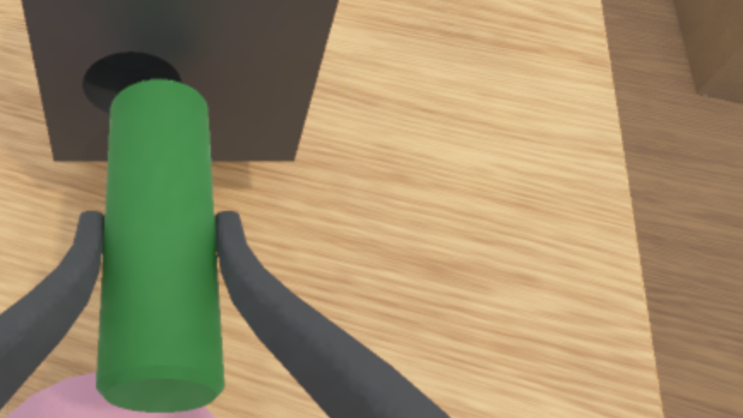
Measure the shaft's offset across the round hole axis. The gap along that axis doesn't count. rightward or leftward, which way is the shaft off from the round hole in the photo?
rightward
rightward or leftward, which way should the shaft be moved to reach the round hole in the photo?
leftward
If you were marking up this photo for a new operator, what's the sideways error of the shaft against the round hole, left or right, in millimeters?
Right, 8.1 mm
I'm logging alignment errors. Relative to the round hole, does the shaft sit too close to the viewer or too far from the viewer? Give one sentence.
It sits too close to the viewer.
